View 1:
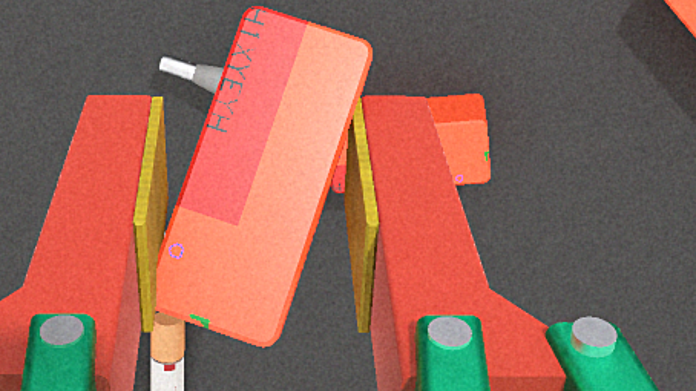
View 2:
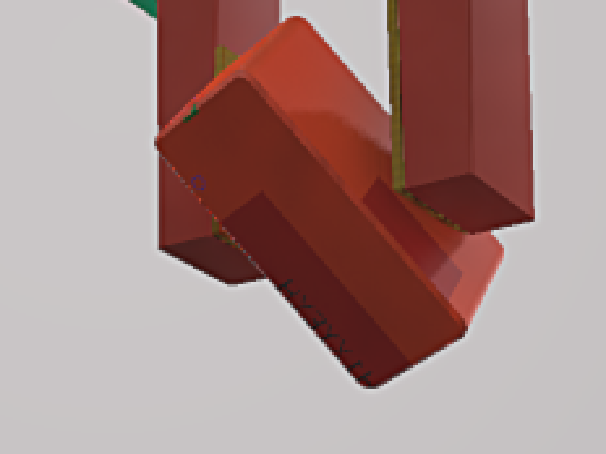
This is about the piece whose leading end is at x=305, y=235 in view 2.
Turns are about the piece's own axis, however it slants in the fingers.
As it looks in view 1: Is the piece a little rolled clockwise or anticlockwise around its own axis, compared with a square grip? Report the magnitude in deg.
18.7° clockwise
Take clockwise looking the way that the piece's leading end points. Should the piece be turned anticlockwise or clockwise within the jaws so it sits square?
Anticlockwise
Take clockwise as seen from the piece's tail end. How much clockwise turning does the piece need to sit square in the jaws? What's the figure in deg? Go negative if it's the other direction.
-18.7
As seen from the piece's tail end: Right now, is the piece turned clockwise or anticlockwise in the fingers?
Clockwise
